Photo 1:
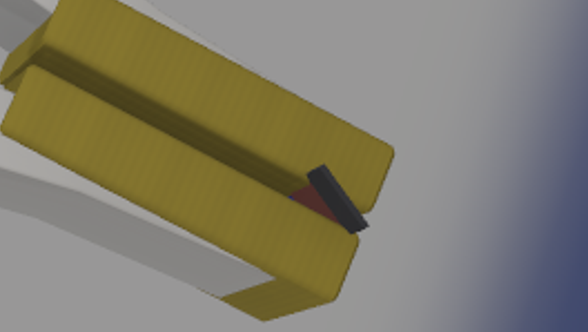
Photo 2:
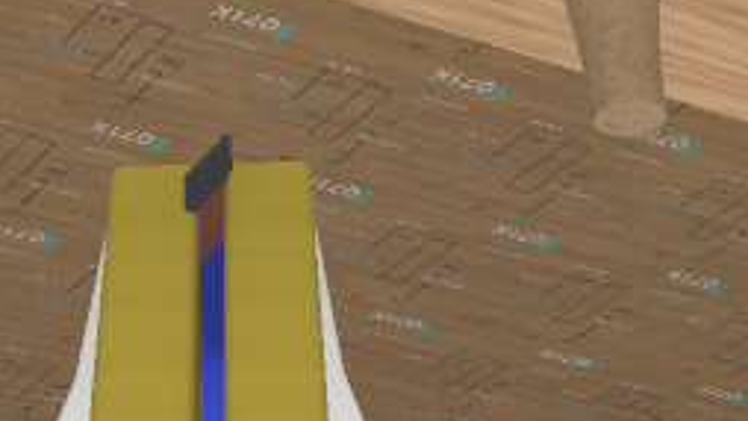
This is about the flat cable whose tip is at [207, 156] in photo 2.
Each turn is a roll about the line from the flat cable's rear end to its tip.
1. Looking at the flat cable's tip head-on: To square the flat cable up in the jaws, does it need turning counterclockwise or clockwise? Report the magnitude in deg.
Counterclockwise, 28°

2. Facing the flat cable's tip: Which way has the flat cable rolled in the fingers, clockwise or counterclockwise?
Clockwise

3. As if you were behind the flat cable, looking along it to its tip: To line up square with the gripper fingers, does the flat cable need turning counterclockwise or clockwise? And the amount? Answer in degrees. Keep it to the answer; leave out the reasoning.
Clockwise, 28°
